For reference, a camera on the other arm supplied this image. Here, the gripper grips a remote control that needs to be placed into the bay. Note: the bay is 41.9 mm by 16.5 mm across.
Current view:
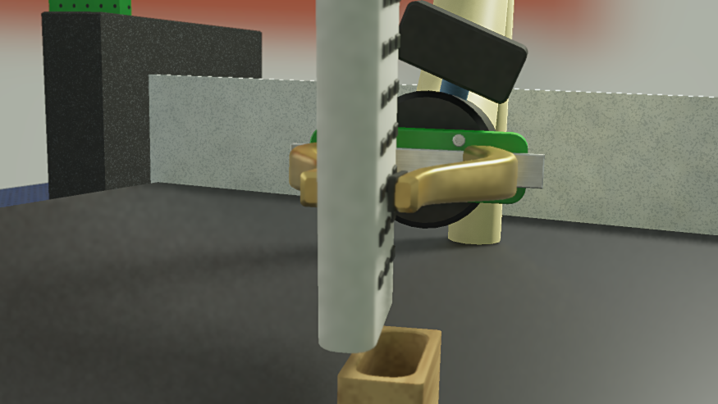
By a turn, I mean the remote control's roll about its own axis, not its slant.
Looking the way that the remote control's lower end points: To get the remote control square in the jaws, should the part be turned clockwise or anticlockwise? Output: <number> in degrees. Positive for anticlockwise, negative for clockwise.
-1

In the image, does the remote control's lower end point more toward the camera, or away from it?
away

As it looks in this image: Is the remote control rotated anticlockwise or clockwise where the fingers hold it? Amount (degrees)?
1° anticlockwise
